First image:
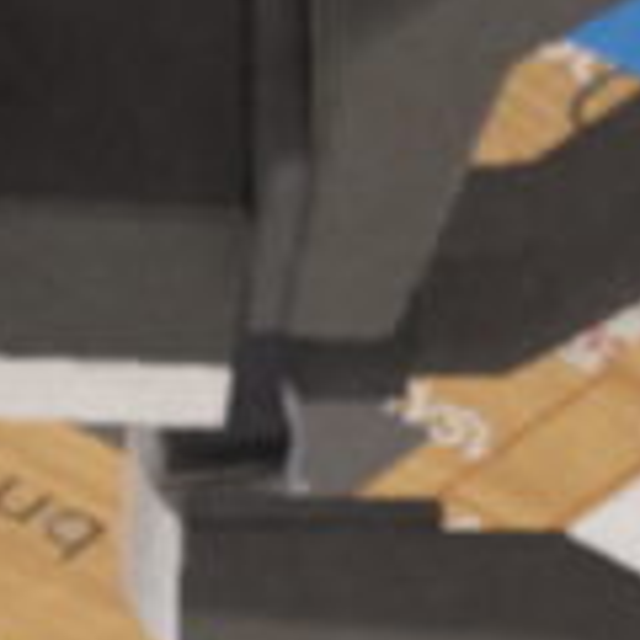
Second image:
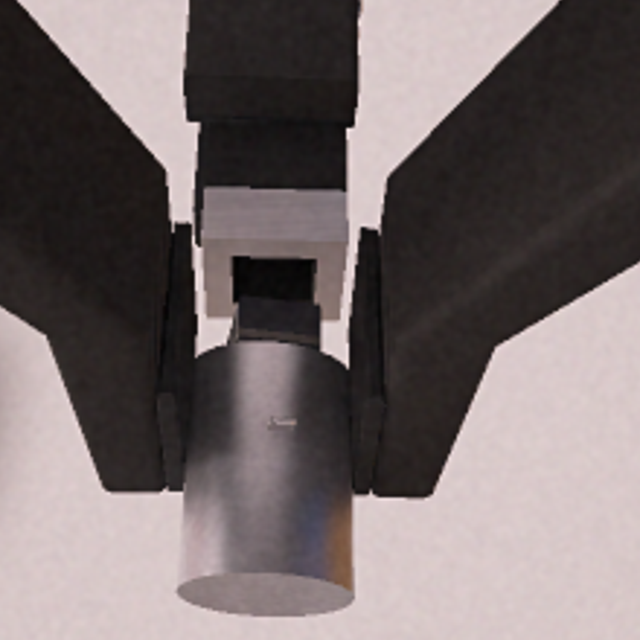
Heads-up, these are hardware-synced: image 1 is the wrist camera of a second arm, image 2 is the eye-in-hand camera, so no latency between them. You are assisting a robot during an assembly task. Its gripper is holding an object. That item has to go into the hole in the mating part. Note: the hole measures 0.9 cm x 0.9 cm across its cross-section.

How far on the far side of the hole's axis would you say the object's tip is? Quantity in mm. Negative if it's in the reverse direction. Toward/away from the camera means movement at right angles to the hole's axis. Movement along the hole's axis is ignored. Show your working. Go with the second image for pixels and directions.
The second image: tip at (273, 320), hole at (273, 282)
The first image: tip at (222, 386), hole at (90, 298)
Let g be the gap along the axis, d the offset away from the second image's camera, and s the offset to the right in the second image
s ≈ 0.1 mm
In the second image it looks 4.1 mm out along the axis: 0.82 g + 0.57 d = 4.1
In the first image it looks 9.1 mm across the axis (right is positive): -1.0 d = 9.1
Solving: g = 11.3 mm, d = -9.1 mm
=> -9.1
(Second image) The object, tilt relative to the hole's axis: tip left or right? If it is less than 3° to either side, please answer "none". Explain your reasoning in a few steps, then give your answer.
Tip at (273, 320)
20 mm back along its center line: (268, 496)
If it were straight, that would be at (268, 496)
The difference has a component of 0.0 px right
At about 10.48 px/mm, that's 0.0 / 10.48 = 0.0 mm
Its tail end leans asin(0.0 / 20) = 0° that way
=> none
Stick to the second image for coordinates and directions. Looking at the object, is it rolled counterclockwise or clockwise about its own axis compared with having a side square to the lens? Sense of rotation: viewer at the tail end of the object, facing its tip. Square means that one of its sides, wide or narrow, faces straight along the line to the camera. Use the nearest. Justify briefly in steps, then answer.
Across its tip, its midline runs from (235, 316) to (310, 325)
Square to the camera, that would run from (234, 319) to (311, 321)
So it's rolled about 10° clockwise
=> clockwise
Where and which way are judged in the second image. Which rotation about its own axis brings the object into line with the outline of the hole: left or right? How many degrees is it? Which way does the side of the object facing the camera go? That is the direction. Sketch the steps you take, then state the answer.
Across its tip, its midline runs from (235, 316) to (310, 325)
Matched to the hole, that would run from (234, 319) to (311, 321)
So it's rolled about 10° right
=> left, 10°
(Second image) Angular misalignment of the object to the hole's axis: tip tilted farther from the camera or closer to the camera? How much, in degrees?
0°
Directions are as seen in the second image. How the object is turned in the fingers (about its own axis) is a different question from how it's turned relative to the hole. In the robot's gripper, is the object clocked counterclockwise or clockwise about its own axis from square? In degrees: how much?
clockwise, 10°
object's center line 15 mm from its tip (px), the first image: (207, 479)
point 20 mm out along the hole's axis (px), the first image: (83, 437)
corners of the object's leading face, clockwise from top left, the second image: (241, 295), (319, 304), (303, 344), (229, 336)
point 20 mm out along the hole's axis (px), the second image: (269, 434)
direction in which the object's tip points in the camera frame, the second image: [0.00, -0.84, 0.55]
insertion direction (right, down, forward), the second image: [0.00, -0.84, 0.55]
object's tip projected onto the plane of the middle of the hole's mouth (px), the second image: (275, 234)
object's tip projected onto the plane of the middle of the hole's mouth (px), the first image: (236, 304)
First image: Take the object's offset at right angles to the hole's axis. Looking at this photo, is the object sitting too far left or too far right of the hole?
It's sitting too far right.
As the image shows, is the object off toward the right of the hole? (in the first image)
Yes
